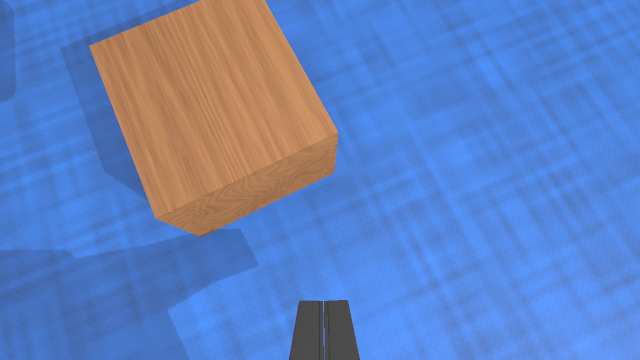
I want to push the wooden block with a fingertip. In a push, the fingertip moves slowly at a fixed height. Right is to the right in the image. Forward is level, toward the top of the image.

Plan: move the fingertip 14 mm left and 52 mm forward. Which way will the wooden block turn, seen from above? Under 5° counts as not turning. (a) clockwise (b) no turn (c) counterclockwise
c

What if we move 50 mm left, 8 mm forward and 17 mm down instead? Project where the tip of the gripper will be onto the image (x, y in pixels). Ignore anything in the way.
(167, 284)

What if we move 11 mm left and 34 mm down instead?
(293, 309)

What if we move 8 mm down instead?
(323, 316)

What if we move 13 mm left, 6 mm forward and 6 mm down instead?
(277, 294)
